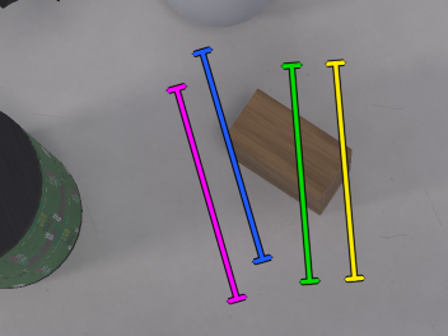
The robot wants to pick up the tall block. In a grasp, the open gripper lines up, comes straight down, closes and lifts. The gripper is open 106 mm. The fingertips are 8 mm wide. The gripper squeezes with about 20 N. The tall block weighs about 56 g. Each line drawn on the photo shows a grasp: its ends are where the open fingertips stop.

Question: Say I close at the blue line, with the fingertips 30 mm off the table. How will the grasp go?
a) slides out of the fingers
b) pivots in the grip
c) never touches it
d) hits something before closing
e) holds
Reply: a
